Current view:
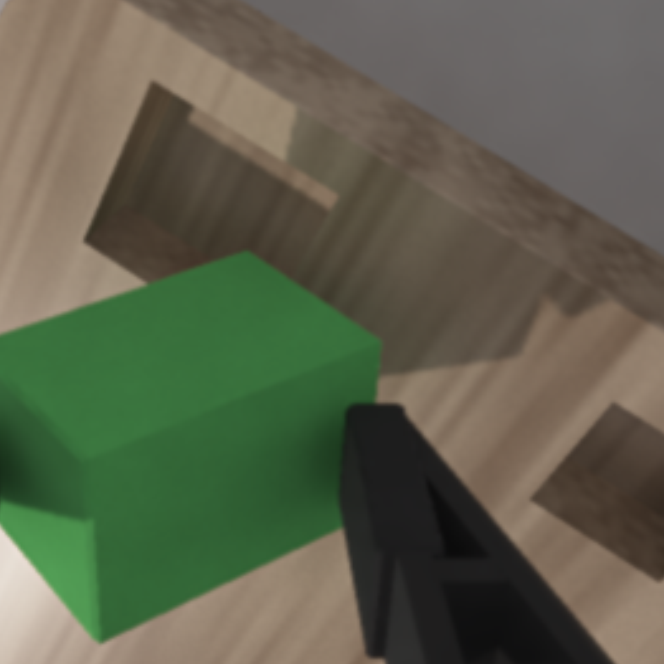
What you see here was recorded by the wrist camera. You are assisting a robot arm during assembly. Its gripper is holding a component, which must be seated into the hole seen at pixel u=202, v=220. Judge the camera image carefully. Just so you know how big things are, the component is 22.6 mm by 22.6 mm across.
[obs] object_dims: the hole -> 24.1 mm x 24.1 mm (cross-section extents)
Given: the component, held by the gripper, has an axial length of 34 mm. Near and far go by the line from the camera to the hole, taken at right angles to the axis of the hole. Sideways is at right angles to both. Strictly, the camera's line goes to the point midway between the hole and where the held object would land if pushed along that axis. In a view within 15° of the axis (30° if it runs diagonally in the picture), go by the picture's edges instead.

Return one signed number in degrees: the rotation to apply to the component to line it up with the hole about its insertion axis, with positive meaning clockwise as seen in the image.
23.3
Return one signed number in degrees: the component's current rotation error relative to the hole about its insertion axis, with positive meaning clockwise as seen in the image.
-23.3
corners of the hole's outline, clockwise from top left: (151, 79), (339, 195), (250, 350), (82, 241)
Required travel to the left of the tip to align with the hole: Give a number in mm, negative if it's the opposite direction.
20.6
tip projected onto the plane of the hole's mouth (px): (332, 346)
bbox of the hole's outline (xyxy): [82, 79, 339, 350]
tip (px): (310, 380)
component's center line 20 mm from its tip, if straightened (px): (240, 483)
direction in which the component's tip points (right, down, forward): [0.83, -0.30, 0.47]
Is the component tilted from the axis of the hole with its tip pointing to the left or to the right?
right
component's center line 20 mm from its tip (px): (156, 442)
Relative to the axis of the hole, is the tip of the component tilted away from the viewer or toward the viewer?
toward
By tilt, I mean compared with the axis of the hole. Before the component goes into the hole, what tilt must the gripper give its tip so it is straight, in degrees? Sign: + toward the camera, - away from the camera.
-18.8°
